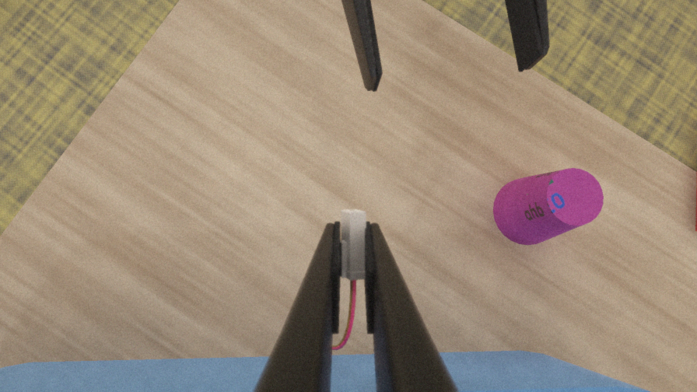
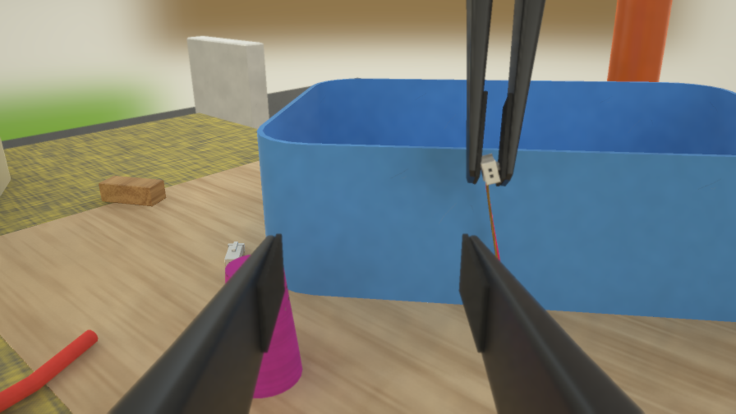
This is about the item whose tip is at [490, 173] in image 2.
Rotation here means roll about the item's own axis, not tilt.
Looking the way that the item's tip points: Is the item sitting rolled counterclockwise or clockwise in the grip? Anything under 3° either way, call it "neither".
clockwise
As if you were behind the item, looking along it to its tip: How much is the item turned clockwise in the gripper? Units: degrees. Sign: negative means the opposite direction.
20
